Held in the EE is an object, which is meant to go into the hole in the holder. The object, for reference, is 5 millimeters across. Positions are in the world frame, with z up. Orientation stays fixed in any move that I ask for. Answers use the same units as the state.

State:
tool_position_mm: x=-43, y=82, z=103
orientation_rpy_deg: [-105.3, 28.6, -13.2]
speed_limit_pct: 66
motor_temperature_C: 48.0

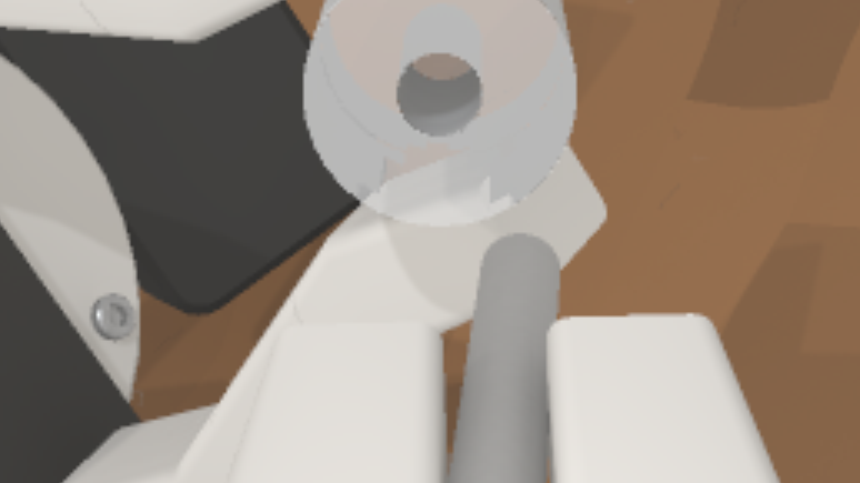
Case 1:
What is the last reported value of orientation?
[-105.3, 28.6, -13.2]

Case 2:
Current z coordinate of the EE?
103 mm

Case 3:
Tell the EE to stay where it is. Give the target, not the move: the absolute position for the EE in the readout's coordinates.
x=-43, y=82, z=103
